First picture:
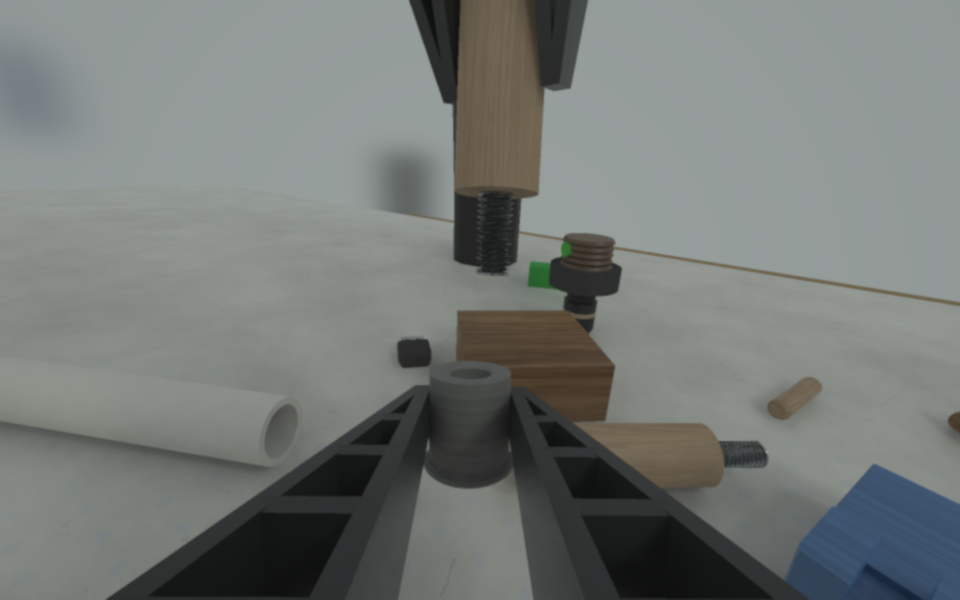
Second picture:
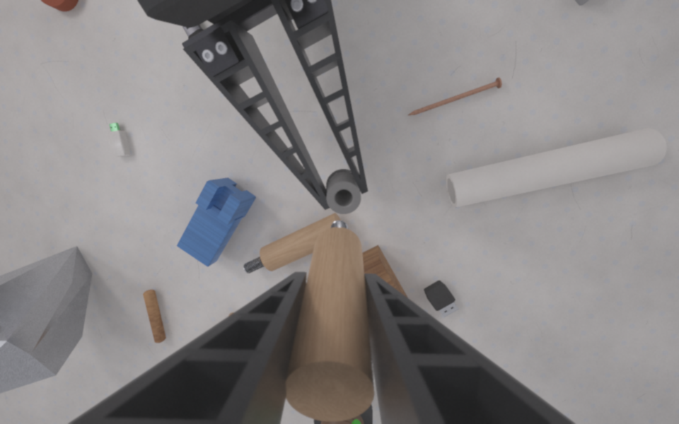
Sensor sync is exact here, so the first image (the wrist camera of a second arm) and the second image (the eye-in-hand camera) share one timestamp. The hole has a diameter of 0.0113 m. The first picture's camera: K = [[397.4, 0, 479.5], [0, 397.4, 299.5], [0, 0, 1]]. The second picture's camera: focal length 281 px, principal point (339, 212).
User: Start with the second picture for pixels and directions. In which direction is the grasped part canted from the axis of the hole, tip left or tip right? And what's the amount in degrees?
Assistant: right, 1°
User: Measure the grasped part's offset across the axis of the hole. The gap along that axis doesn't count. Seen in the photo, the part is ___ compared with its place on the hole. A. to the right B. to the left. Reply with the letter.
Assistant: B
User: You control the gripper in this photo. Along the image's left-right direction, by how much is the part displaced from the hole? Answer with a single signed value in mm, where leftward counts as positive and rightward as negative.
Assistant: +2.8 mm
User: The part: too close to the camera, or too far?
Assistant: Too far
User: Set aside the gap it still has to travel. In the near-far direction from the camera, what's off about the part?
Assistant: It's too far from the camera.
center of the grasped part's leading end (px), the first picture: (492, 274)
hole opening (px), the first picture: (470, 371)
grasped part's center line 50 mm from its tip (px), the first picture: (501, 83)
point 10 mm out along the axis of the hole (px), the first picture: (470, 335)
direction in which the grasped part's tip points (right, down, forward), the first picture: [-0.04, 0.99, 0.12]
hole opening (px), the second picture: (343, 198)
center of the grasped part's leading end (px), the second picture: (339, 227)
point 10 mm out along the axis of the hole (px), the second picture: (343, 204)
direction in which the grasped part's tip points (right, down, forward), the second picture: [0.03, -0.39, 0.92]
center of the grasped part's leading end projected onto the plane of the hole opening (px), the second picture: (339, 209)
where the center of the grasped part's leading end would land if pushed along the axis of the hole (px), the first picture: (490, 365)
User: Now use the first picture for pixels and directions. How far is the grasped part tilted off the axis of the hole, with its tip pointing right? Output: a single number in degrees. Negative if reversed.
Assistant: -1
